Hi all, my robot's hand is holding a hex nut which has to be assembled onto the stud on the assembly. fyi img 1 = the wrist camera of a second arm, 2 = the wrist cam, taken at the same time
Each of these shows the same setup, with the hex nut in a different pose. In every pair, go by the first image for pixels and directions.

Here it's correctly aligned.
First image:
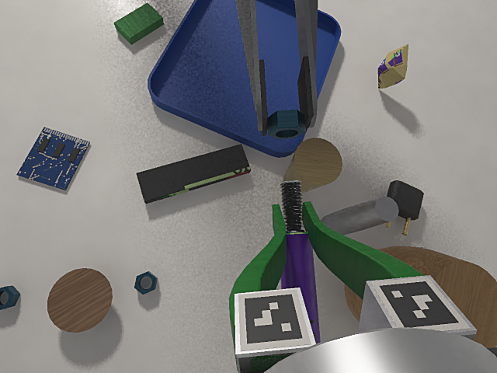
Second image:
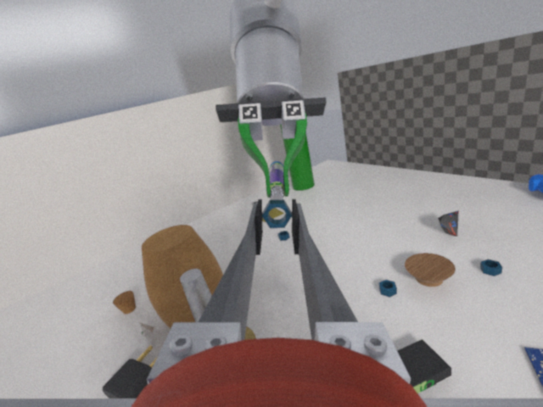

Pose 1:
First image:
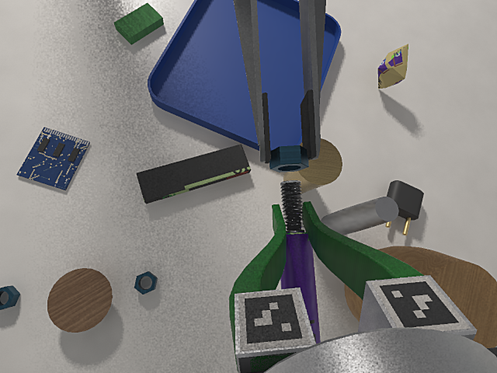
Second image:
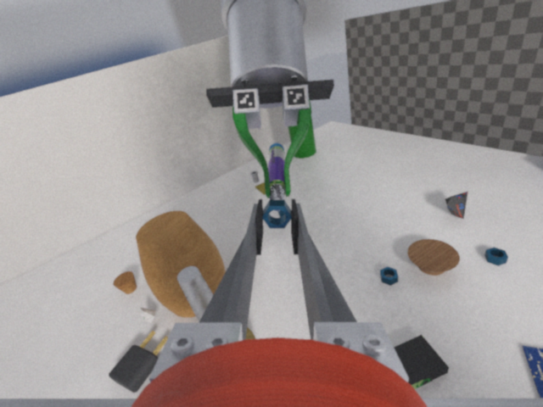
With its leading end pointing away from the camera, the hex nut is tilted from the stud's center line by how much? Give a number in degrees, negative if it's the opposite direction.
0
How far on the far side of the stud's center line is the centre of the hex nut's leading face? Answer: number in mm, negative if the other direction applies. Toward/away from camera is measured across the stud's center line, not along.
0.4
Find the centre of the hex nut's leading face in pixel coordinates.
(289, 168)
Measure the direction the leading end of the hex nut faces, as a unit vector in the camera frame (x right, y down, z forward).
[0.05, 0.98, -0.17]

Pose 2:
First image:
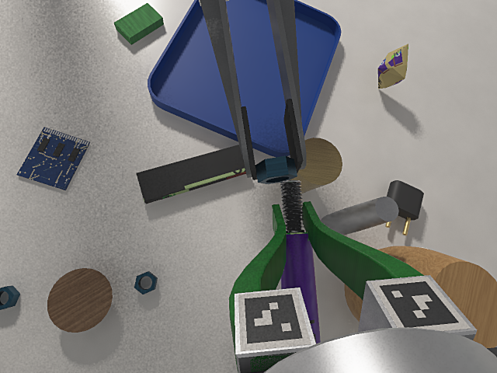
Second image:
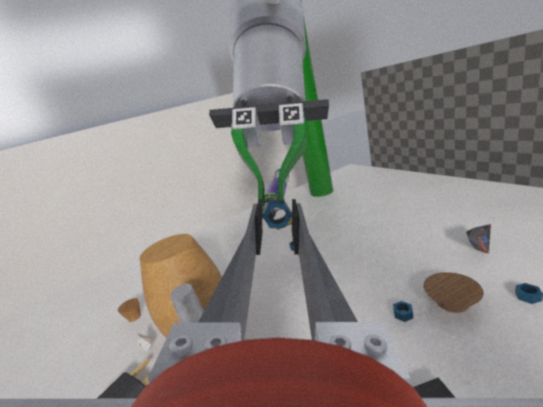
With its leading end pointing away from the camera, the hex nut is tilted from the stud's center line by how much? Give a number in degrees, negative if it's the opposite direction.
0
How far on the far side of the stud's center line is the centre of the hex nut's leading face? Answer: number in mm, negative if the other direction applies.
-2.8
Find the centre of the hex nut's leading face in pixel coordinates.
(277, 179)
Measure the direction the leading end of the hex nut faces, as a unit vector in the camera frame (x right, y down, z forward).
[0.14, 0.97, -0.18]

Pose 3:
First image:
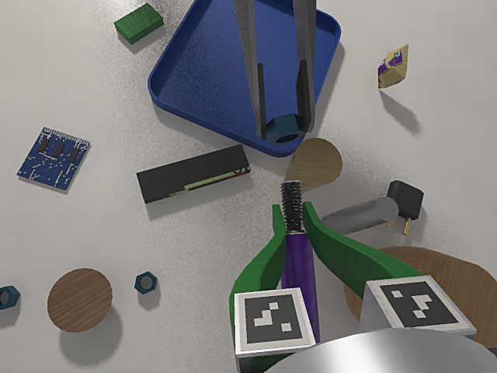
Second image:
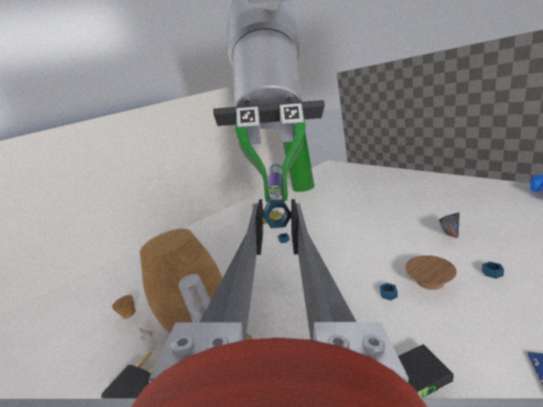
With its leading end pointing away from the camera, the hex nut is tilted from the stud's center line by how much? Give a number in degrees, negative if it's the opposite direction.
2
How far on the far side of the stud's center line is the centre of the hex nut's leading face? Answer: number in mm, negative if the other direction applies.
-2.5
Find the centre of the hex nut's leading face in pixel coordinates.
(287, 138)
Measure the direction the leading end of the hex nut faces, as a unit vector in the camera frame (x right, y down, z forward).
[0.23, 0.96, -0.16]

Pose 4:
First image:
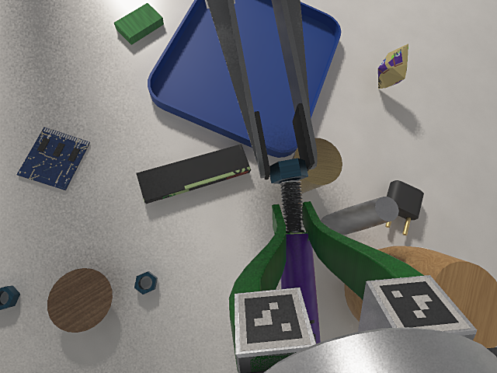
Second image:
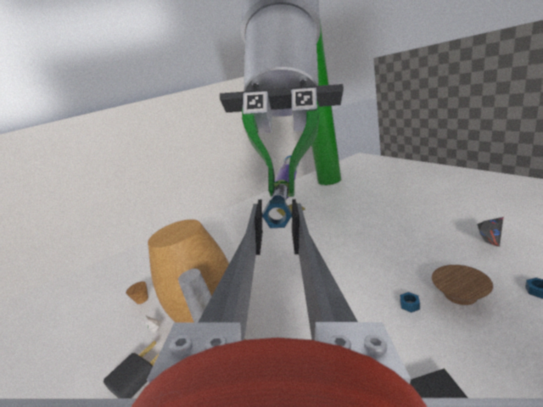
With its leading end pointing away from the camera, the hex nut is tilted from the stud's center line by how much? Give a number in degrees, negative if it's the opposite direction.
3
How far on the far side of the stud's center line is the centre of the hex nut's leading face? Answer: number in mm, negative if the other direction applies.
6.1
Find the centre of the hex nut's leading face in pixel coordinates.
(289, 180)
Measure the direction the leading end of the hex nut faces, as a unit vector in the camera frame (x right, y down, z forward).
[0.17, 0.97, -0.14]
